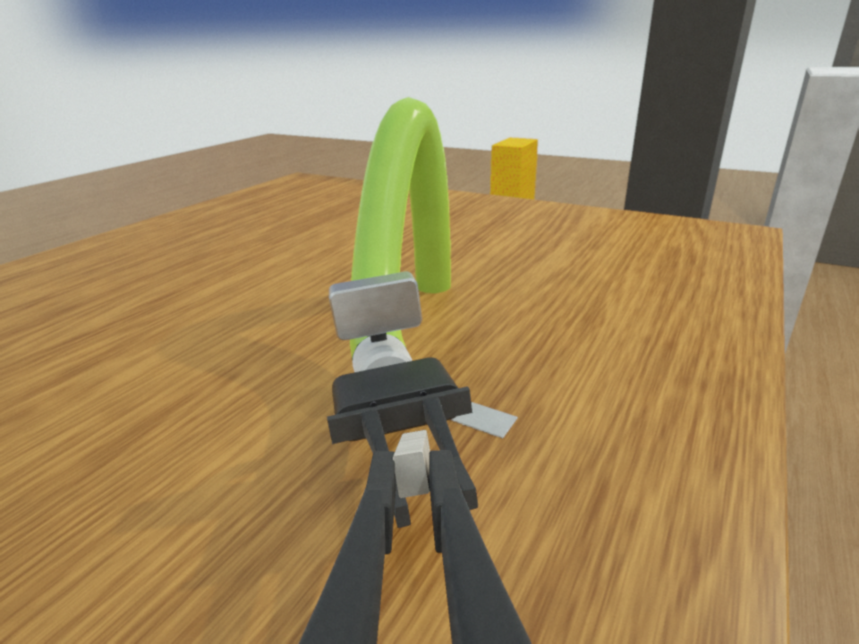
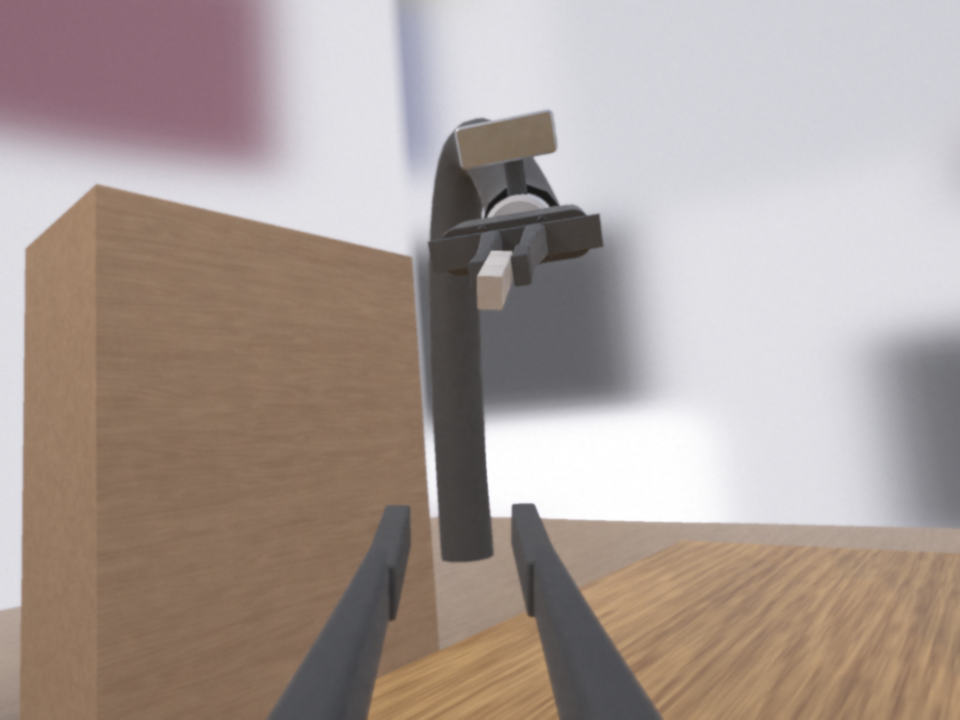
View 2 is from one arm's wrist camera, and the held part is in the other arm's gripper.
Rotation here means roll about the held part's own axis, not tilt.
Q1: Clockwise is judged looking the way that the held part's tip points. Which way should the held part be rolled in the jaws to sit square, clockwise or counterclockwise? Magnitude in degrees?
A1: Clockwise, 9°

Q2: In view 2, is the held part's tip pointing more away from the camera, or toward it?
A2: Toward

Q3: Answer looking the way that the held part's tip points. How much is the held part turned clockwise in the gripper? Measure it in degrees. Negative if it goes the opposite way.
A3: -9
